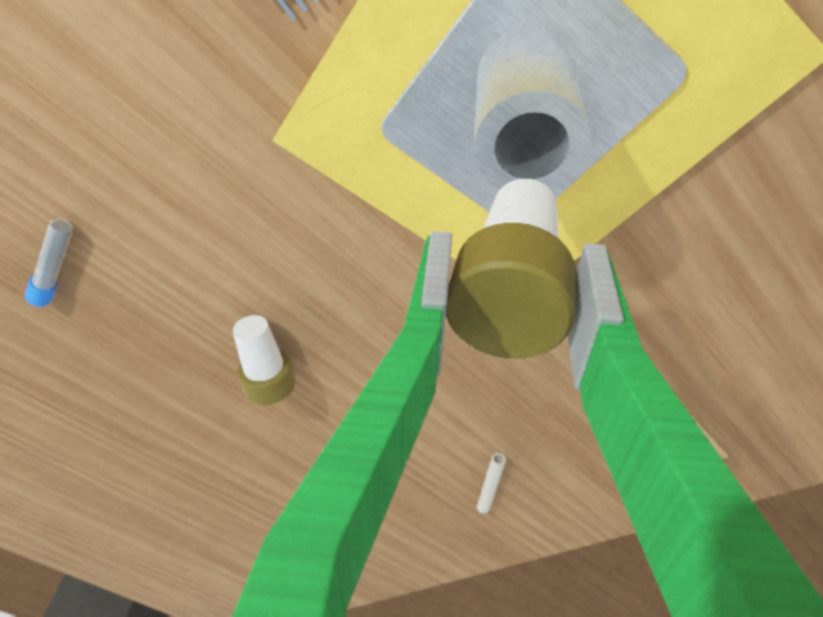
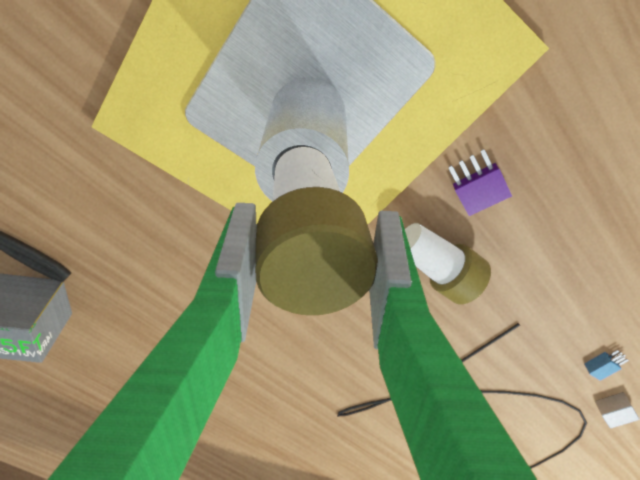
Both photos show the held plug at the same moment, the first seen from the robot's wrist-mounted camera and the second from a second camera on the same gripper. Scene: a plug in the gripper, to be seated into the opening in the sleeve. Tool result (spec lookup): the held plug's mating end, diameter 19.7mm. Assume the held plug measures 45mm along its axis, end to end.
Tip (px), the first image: (525, 206)
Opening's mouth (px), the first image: (531, 147)
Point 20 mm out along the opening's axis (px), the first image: (535, 185)
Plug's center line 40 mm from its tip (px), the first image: (509, 302)
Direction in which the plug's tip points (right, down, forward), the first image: [0.23, -0.65, 0.73]
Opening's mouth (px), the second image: (302, 172)
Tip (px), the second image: (303, 172)
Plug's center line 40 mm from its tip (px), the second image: (316, 263)
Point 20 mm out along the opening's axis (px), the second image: (298, 205)
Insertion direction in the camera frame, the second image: [0.02, -0.61, 0.79]
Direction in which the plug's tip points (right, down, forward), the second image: [-0.10, -0.63, 0.77]
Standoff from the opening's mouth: 16 mm
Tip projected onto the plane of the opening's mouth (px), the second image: (305, 148)
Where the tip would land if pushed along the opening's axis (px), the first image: (522, 175)
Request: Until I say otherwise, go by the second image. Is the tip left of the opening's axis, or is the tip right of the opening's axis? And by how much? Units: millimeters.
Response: 0 mm
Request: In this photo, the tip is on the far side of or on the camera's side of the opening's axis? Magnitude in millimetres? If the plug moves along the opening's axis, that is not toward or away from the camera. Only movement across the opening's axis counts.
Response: Camera's side, 9 mm
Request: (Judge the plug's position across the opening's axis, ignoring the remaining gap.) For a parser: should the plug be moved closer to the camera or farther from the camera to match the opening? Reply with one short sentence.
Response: It should be moved farther from the camera.
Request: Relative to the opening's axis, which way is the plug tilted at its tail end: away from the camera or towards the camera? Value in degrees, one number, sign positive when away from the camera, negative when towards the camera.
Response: +1
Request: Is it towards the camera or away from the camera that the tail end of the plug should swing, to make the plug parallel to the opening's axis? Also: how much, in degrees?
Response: Towards, 1°
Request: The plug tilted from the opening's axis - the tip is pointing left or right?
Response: Left
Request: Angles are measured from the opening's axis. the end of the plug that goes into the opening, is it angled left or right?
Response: left
